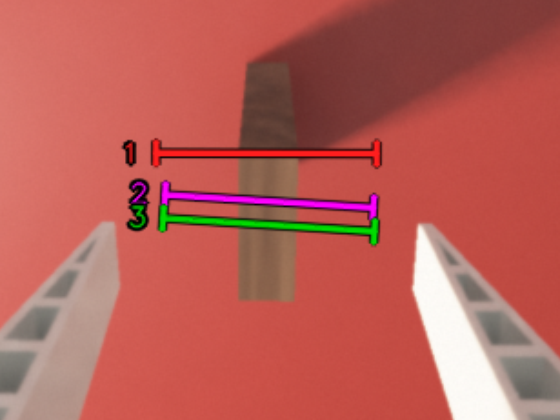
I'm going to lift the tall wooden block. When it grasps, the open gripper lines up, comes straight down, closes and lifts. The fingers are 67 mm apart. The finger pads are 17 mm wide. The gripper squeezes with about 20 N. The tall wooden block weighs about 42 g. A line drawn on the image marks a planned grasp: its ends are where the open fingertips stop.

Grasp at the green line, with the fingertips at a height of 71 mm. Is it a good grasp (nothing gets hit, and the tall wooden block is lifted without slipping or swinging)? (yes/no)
yes
